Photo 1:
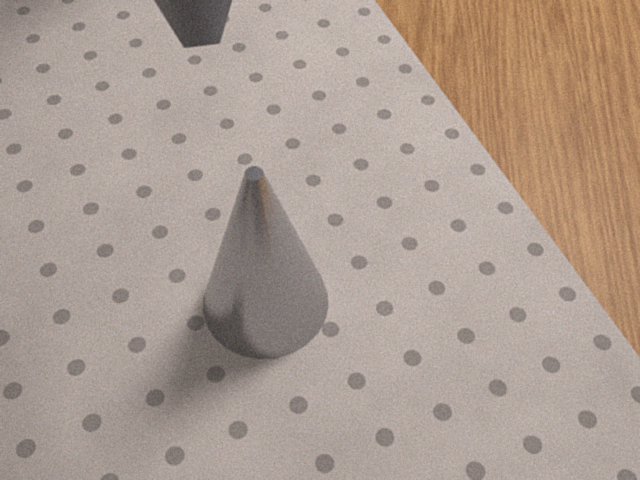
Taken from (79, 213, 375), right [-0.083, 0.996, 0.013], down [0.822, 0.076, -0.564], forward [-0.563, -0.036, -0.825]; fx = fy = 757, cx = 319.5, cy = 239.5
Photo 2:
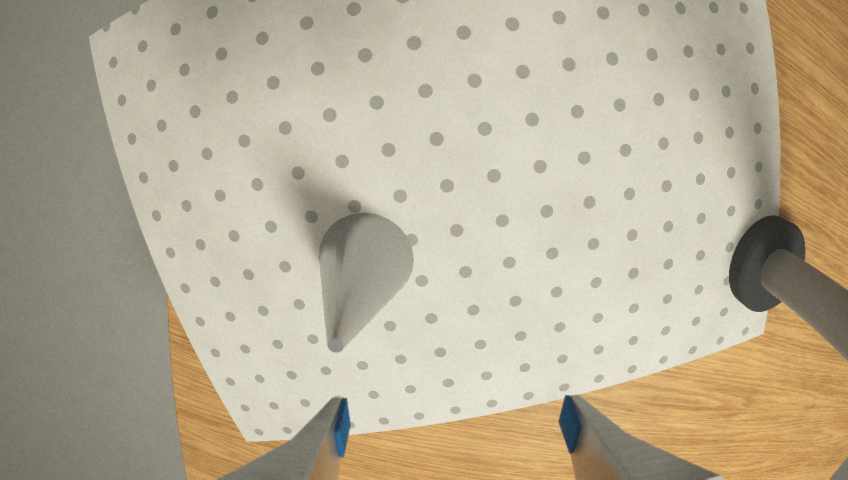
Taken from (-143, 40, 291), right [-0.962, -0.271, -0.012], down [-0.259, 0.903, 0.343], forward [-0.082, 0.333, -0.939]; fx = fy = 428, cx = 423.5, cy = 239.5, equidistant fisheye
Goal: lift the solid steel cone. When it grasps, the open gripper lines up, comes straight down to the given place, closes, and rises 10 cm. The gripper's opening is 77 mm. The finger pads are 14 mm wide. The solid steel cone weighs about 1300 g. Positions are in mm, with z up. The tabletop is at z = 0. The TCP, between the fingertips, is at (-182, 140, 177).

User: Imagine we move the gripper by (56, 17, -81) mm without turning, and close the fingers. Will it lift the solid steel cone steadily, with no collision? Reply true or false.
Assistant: false

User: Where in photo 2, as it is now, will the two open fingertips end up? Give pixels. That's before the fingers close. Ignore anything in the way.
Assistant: (269, 303) and (410, 307)

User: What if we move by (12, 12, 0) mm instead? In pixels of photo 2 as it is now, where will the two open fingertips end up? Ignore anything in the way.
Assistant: (312, 423) and (519, 426)

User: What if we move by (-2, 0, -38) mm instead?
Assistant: (367, 353) and (543, 352)

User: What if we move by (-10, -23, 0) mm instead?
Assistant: (391, 370) and (613, 363)

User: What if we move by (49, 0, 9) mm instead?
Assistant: (211, 387) and (432, 402)

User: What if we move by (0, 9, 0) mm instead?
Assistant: (345, 427) and (550, 425)

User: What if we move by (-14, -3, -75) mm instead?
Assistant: (401, 313) and (549, 311)
